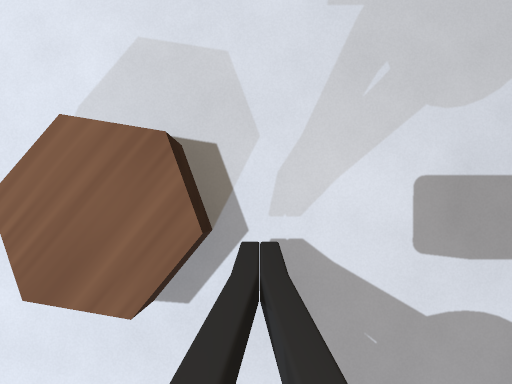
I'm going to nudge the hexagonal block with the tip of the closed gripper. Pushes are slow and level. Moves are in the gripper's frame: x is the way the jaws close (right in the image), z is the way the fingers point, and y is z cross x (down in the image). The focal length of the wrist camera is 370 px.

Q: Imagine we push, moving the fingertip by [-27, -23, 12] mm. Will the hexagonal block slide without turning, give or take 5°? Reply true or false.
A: false
